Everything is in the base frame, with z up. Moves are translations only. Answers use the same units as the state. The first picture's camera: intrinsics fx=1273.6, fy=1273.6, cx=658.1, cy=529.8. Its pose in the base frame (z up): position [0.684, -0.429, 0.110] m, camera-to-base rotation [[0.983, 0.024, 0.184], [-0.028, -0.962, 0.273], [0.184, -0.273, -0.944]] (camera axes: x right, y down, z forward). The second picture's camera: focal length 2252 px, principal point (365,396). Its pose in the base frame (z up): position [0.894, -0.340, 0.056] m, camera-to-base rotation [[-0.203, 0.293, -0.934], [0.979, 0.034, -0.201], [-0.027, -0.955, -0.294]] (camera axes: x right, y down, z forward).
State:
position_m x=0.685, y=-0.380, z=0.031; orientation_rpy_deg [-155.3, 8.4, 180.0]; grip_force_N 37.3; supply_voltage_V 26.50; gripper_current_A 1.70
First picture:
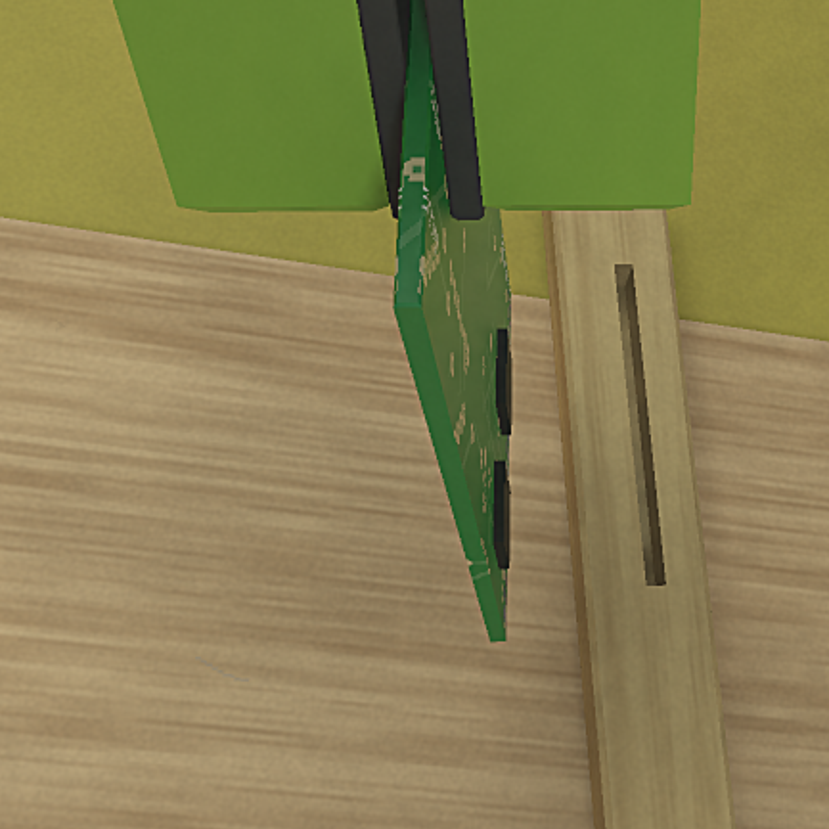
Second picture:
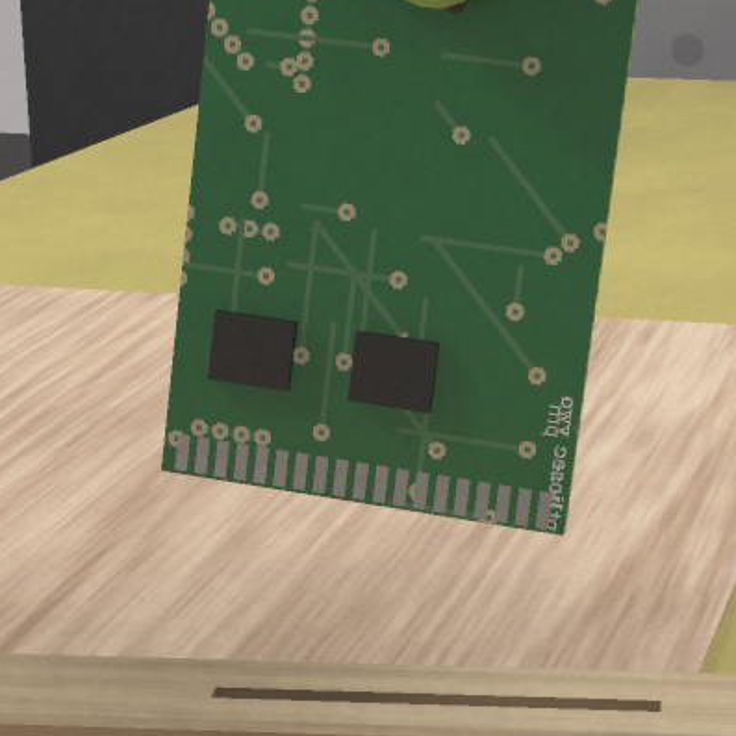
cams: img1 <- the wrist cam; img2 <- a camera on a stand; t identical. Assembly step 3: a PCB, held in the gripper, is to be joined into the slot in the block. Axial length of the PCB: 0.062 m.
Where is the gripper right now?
x=0.685, y=-0.380, z=0.031
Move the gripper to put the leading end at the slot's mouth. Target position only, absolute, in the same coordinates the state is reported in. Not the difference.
x=0.702, y=-0.370, z=0.019
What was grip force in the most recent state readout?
37.3 N
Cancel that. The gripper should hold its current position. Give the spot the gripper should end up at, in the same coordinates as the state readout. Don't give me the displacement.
x=0.685, y=-0.380, z=0.031
